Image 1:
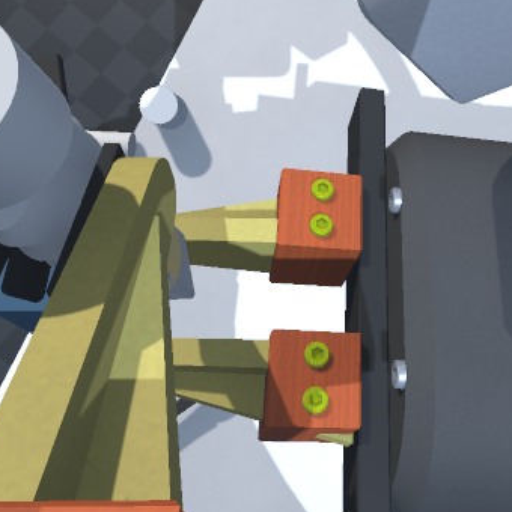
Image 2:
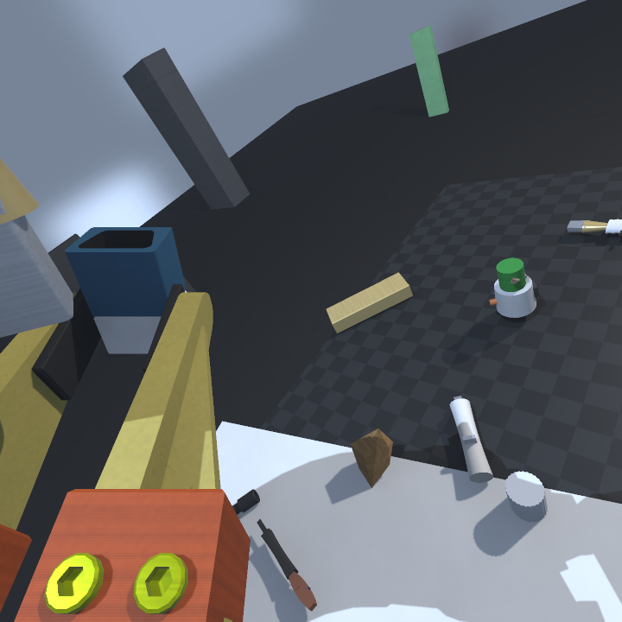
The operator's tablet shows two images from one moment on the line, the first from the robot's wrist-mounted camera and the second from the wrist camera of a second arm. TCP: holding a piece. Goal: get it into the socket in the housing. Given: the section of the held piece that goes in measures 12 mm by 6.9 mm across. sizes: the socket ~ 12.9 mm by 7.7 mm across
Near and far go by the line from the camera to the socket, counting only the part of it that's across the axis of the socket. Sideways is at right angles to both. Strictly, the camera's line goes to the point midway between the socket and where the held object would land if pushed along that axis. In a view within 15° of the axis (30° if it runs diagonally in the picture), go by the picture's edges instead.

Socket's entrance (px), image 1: (28, 266)
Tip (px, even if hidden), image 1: (170, 269)
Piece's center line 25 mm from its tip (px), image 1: (118, 230)
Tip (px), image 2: (31, 317)
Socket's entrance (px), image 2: (121, 238)
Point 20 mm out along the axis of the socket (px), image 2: (81, 116)
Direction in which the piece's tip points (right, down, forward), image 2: [0.14, 0.80, 0.58]
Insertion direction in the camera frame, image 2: [0.00, 0.81, 0.59]
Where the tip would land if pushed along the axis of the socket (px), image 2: (34, 322)
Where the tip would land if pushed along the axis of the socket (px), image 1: (171, 271)
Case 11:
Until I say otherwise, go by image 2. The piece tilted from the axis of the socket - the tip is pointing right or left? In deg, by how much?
6.5 degrees right
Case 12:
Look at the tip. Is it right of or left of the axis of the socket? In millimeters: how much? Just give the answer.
15.0 mm left
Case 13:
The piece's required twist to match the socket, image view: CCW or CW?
CW
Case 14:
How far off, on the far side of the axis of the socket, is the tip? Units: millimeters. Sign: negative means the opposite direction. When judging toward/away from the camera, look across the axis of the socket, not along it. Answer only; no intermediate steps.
-19.9
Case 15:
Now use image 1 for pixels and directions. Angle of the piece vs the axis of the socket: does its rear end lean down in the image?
Yes
